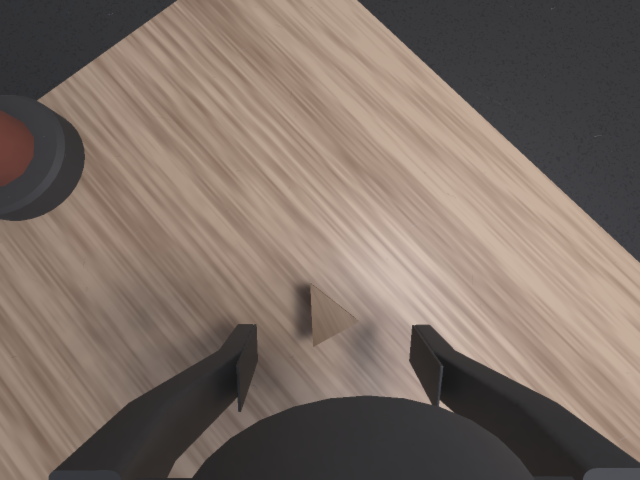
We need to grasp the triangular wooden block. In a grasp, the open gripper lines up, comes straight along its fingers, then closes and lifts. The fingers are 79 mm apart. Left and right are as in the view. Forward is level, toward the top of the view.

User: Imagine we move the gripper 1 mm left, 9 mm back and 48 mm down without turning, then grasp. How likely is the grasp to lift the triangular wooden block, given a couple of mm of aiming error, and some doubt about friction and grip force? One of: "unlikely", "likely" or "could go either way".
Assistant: could go either way

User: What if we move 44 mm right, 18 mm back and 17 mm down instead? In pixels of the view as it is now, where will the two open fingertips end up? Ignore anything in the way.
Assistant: (341, 368) and (478, 368)

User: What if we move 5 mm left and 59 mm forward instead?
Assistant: (252, 230) and (396, 231)

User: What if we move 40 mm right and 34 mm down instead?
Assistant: (331, 331) and (454, 331)
